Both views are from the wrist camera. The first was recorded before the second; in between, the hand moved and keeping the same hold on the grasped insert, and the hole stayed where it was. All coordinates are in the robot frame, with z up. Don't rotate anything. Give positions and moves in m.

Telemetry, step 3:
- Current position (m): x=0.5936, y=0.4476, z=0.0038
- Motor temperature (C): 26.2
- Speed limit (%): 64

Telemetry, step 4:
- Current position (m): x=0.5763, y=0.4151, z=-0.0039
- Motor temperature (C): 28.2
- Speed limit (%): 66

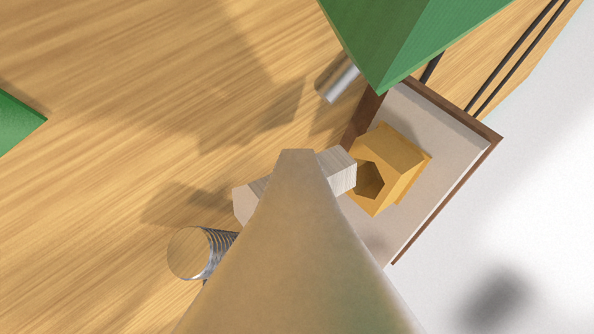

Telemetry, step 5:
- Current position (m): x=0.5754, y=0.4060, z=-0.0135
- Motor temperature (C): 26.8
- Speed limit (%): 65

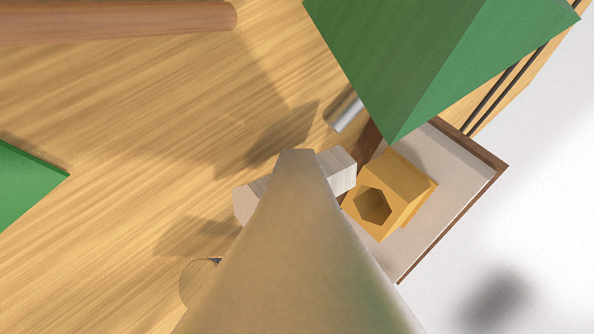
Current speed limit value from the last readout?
65%
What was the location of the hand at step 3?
x=0.5936, y=0.4476, z=0.0038
